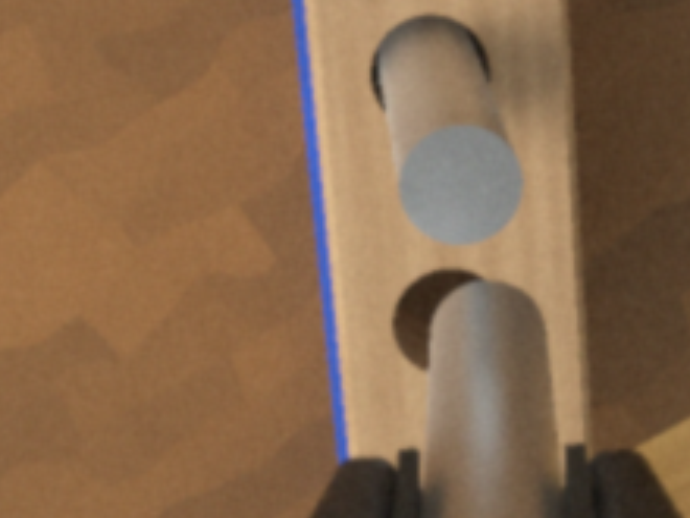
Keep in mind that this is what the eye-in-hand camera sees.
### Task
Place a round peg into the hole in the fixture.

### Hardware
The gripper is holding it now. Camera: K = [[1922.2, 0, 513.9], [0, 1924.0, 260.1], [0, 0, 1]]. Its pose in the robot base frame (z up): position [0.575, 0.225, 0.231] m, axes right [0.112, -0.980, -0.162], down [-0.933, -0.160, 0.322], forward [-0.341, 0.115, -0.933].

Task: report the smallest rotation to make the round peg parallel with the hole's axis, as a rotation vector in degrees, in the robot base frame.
[5, 0, 0]
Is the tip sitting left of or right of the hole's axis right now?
right
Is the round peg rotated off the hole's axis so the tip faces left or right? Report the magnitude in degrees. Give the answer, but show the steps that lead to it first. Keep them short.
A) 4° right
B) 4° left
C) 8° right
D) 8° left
Tip at (488, 335)
30 mm back along its center line: (492, 470)
If it were straight, that would be at (523, 470)
The difference has a component of 30.3 px left
At about 13.07 px/mm, that's 30.3 / 13.07 = 2.3 mm
Its back end leans asin(2.3 / 30) = 4° that way, so its tip points right
=> A
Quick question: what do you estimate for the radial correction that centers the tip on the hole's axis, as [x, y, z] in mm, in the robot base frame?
[-11.8, -0.2, 0.5]
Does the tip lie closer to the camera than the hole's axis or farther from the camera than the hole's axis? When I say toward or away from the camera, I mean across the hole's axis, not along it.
closer
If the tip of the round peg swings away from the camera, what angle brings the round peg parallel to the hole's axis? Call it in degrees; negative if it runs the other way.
-1
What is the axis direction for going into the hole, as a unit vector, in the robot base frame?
[-0.05, 0.26, -0.97]
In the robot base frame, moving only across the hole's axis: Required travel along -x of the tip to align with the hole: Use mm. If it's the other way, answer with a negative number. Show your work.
Move right ≈ -3.5 mm, along [0.31, -0.92, -0.26]
Move farther from the camera ≈ 11.3 mm, along [-0.95, -0.31, -0.04]
x: -3.5 × 0.31 + 11.3 × -0.95 = -11.8 mm
=> 11.8
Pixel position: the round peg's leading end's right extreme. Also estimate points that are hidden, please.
(545, 323)
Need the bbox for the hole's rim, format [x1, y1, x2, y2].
[392, 268, 507, 376]
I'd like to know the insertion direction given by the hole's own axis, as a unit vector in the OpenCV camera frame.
[-0.10, -0.31, 0.95]
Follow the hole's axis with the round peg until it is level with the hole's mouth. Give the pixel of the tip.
(459, 221)
